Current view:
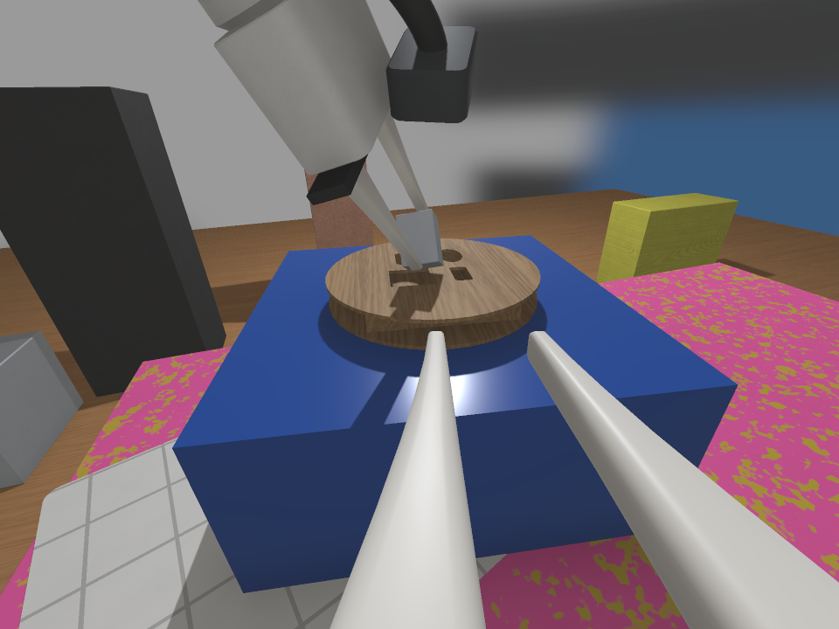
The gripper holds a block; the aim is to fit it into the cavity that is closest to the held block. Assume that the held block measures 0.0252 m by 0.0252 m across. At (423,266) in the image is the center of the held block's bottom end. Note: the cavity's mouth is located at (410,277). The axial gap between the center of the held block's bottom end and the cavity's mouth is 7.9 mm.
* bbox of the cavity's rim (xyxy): [388, 268, 434, 287]
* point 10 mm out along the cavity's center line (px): (409,263)
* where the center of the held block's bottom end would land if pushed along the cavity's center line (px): (423,276)
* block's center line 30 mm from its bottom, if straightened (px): (422,224)

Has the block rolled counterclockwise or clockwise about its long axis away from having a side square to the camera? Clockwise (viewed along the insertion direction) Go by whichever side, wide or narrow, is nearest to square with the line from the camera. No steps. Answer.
clockwise

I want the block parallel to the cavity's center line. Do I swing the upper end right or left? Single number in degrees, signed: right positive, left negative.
5

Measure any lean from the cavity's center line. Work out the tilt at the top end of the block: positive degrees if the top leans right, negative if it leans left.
-5°

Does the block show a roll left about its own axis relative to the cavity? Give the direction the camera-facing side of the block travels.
yes

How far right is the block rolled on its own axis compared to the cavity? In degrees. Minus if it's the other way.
-16

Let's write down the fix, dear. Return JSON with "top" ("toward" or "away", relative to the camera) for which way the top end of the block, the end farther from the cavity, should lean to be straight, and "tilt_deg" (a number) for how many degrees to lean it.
{"top": "toward", "tilt_deg": 29}

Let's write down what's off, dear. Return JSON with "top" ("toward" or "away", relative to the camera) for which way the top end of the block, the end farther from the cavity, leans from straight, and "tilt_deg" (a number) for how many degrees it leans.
{"top": "away", "tilt_deg": 29}

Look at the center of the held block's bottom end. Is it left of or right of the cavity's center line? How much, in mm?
right, 9.7 mm

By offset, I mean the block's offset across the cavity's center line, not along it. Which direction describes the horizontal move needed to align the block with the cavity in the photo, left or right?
Left
